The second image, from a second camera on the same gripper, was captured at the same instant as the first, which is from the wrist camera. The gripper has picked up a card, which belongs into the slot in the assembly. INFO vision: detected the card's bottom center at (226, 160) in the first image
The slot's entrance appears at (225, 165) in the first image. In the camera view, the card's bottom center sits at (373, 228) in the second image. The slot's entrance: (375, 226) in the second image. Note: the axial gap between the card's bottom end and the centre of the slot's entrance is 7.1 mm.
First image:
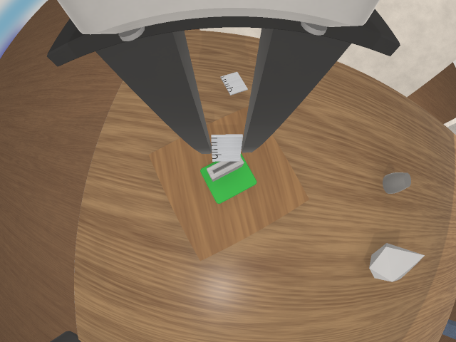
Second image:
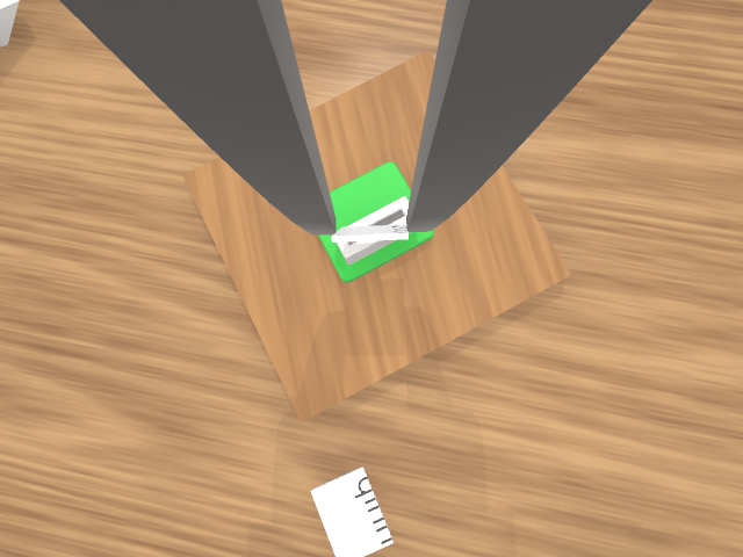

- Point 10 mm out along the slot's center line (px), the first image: (225, 162)
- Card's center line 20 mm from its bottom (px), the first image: (226, 145)
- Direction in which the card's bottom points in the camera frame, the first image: [-0.03, 0.55, 0.84]
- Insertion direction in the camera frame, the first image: [-0.03, 0.20, 0.98]
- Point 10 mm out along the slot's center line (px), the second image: (374, 218)
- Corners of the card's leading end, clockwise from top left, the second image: (342, 227), (405, 224), (405, 229), (342, 232)
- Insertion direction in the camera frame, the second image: [0.04, 0.18, 0.98]
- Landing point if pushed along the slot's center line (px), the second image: (374, 233)
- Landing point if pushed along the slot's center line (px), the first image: (225, 162)
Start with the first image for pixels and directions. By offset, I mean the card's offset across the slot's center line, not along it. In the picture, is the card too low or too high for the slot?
It's too high in the picture.
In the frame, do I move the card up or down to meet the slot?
down
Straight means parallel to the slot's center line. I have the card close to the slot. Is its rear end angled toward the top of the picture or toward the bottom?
Top
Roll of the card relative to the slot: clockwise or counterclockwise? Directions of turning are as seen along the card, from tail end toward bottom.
Clockwise
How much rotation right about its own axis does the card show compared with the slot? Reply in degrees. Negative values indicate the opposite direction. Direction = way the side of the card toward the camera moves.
-26.4
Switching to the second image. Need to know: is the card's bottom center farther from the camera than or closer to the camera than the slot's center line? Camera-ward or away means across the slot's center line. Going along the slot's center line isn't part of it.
Closer
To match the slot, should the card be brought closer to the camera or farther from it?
Farther
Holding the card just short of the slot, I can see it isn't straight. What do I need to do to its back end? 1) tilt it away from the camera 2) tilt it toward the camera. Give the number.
1
